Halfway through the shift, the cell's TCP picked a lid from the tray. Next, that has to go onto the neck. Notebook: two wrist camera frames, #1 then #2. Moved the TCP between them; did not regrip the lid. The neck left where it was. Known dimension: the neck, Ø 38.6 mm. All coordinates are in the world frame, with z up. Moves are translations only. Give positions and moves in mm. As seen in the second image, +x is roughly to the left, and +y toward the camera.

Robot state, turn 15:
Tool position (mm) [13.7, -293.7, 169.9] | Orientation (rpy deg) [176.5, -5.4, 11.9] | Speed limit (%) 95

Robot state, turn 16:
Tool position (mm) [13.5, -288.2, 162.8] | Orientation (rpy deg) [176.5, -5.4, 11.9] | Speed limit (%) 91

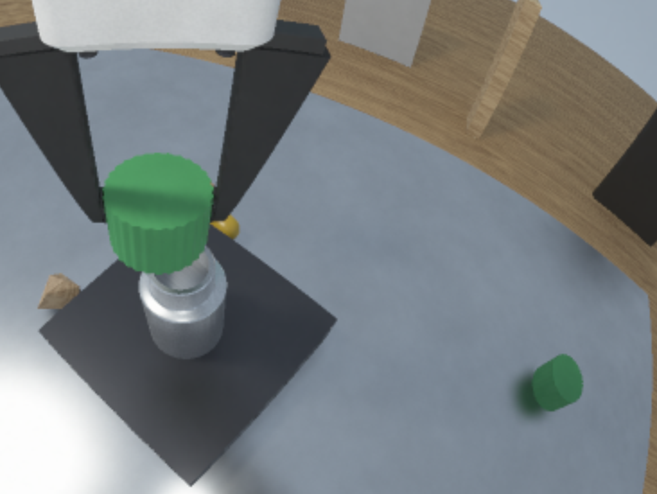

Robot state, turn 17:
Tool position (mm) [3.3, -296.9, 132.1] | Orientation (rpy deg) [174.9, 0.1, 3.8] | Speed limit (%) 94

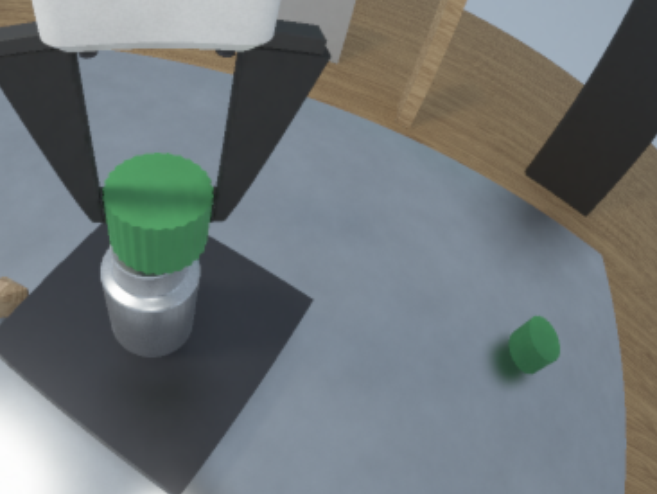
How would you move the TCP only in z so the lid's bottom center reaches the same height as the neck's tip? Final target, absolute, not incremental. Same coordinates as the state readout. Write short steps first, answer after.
Now at [3.3, -296.9, 132.1]
Move by [0.0, 0.0, -7.9]
x: 3.3 + 0.0 = 3.3
y: -296.9 + 0.0 = -296.9
z: 132.1 - 7.9 = 124.2
So: [3.3, -296.9, 124.2]

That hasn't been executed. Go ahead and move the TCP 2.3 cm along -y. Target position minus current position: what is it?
[0.0, -23.0, 0.0]

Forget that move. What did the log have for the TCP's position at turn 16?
[13.5, -288.2, 162.8]

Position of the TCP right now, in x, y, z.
[3.3, -296.9, 132.1]
